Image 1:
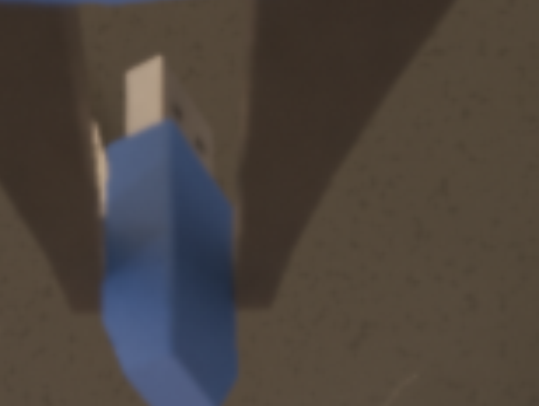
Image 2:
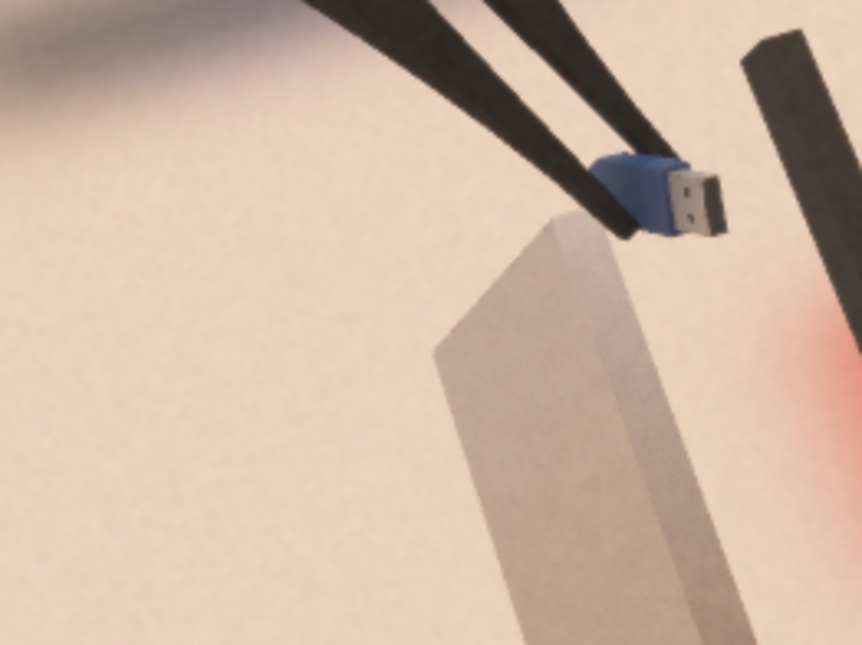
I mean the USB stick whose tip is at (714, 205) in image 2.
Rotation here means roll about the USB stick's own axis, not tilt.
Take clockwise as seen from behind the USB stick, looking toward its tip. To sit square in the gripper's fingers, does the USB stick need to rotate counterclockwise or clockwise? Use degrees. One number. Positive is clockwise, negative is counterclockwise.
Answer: 28
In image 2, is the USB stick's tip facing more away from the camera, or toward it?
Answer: Toward
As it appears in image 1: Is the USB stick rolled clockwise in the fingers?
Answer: No
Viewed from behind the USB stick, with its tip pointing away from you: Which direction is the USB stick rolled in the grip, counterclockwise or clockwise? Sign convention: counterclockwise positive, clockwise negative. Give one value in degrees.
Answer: 28
